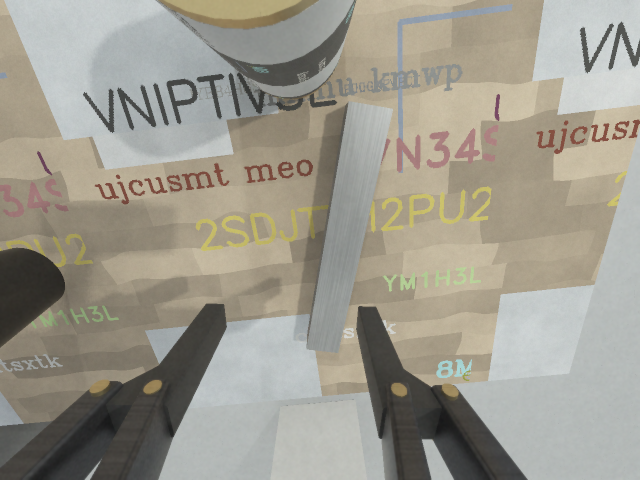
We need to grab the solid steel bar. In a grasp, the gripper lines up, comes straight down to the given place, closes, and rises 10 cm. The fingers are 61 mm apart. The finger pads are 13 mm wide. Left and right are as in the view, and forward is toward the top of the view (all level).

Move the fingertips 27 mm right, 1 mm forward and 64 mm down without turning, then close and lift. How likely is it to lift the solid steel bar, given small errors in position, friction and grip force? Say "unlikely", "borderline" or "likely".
unlikely

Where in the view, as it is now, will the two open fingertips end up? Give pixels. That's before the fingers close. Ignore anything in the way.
(295, 257) and (383, 259)

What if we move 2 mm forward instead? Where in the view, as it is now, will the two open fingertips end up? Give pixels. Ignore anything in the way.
(224, 312) and (356, 314)

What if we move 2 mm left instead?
(220, 316) and (352, 318)

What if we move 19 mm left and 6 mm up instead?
(177, 325) and (316, 327)
